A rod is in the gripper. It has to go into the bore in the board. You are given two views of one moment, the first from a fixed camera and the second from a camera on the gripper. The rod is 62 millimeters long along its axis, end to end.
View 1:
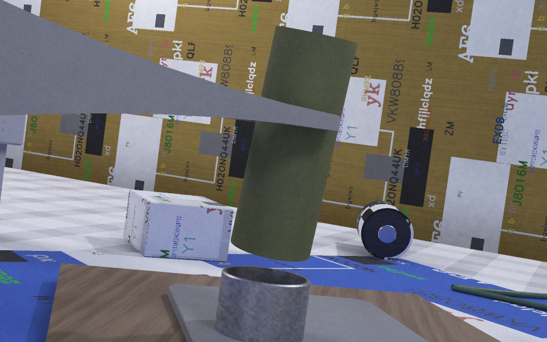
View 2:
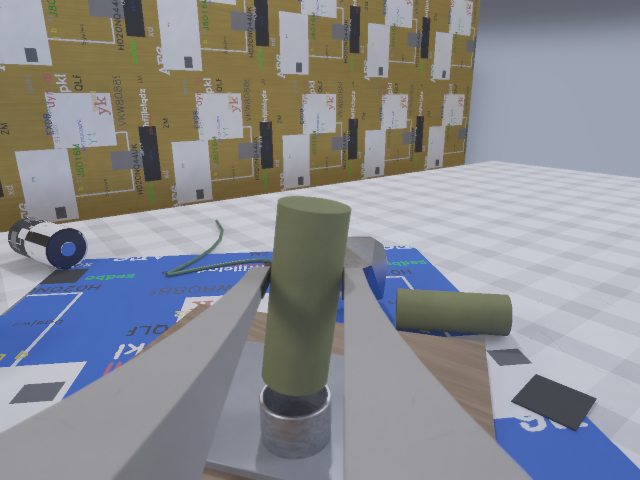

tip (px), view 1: [270, 248]
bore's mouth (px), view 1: [266, 275]
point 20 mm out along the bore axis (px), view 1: [275, 206]
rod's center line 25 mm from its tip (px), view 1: [288, 164]
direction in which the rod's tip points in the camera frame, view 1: [-0.21, 0.97, 0.14]
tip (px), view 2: [294, 375]
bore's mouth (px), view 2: [295, 394]
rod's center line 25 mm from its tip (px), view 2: [302, 311]
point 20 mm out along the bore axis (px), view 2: [294, 344]
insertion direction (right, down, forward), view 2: [0.00, 0.95, 0.31]
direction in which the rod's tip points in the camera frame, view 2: [-0.12, 0.95, 0.29]
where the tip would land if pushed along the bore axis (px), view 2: [295, 394]
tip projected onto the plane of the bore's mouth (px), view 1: [266, 275]
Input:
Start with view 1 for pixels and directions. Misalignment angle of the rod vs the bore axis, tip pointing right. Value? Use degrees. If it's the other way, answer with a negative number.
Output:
-4.6
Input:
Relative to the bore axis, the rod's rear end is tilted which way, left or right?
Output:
right
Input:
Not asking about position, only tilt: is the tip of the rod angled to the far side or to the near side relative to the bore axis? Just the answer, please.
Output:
far side
